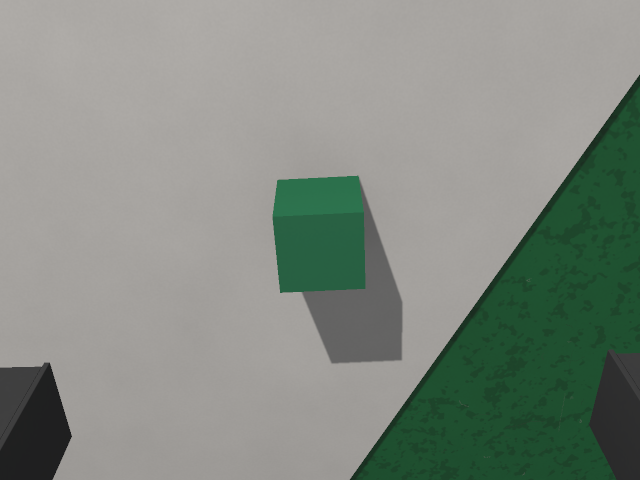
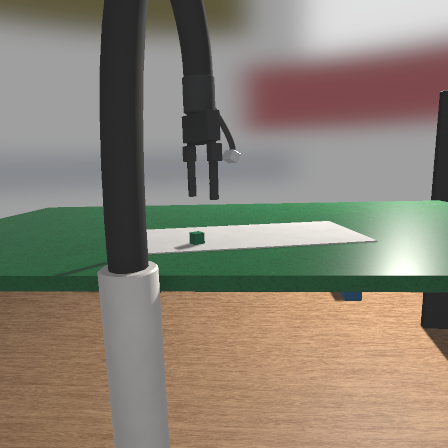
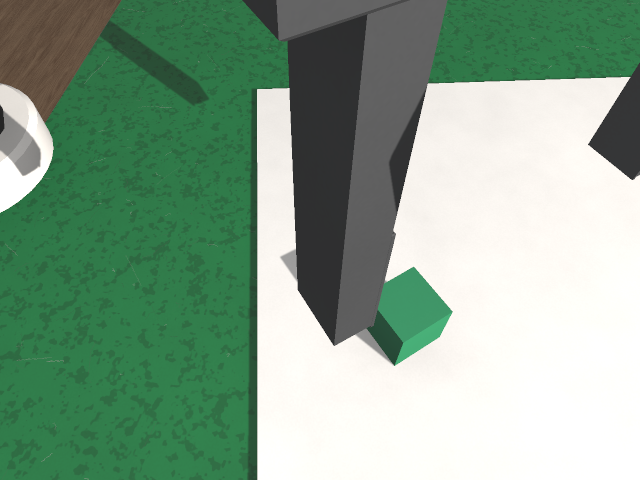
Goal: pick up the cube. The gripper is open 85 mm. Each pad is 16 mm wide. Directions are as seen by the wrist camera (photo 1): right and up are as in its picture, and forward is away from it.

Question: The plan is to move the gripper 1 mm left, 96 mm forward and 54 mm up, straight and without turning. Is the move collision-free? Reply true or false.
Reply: false

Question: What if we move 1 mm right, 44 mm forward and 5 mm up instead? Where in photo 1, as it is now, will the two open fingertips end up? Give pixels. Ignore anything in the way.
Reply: (143, 331) and (515, 322)

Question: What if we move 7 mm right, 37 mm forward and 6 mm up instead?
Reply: (163, 327) and (555, 318)

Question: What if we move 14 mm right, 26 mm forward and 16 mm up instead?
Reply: (186, 286) and (610, 276)

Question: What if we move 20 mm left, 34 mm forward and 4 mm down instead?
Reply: (31, 380) and (430, 371)

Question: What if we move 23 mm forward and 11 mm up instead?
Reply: (110, 313) and (545, 303)

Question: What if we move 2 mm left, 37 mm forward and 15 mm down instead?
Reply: (122, 426) and (512, 417)
